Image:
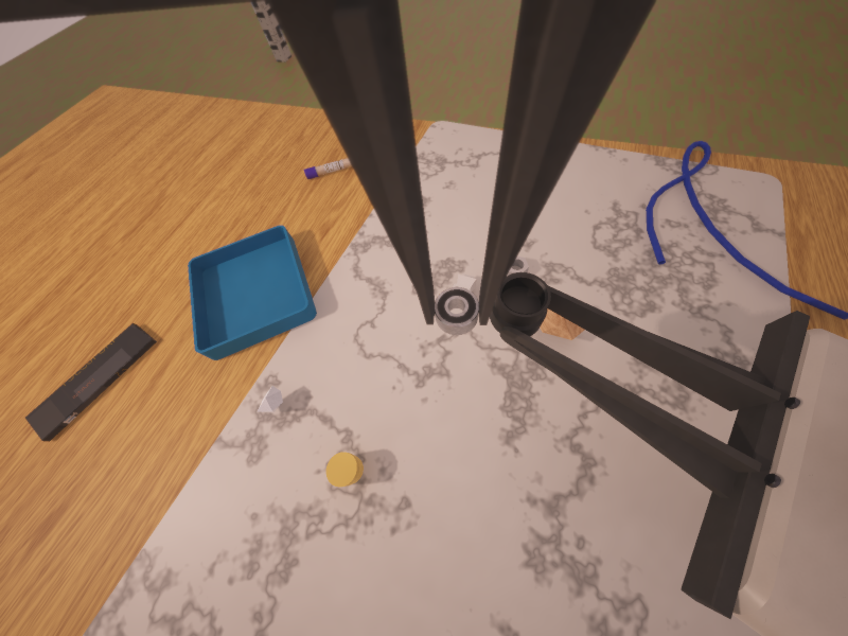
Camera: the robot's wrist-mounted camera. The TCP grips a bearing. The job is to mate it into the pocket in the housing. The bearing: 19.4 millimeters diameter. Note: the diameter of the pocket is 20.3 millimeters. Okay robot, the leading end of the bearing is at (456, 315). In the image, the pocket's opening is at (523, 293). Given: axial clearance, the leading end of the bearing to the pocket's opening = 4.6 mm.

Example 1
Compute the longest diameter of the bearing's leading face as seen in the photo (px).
43 px

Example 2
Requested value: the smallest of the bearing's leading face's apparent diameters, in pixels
38 px

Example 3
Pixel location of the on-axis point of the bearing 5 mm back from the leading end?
(456, 310)

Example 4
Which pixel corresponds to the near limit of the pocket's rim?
(520, 311)

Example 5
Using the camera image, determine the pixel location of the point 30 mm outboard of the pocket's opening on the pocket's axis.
(538, 253)

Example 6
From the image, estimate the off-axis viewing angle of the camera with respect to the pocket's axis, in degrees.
33°

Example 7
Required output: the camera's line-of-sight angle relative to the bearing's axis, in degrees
26°

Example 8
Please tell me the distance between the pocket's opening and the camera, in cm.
15.5 cm

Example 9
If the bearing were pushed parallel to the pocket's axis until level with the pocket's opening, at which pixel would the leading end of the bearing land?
(456, 320)

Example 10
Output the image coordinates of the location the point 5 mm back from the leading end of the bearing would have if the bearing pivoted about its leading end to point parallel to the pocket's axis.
(456, 310)

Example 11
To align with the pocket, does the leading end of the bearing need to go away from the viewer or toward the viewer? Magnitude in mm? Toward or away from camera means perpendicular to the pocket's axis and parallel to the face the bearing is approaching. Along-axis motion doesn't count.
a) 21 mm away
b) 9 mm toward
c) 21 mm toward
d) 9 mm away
a

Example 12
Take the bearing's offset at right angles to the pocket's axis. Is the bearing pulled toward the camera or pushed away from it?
pulled

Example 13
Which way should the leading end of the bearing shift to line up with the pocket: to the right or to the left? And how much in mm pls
Right, 28 mm

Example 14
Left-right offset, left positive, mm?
28 mm

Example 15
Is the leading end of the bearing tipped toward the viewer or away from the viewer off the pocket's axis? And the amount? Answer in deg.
Away, 1°

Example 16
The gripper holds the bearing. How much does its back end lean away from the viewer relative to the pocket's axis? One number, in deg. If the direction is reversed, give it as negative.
-1
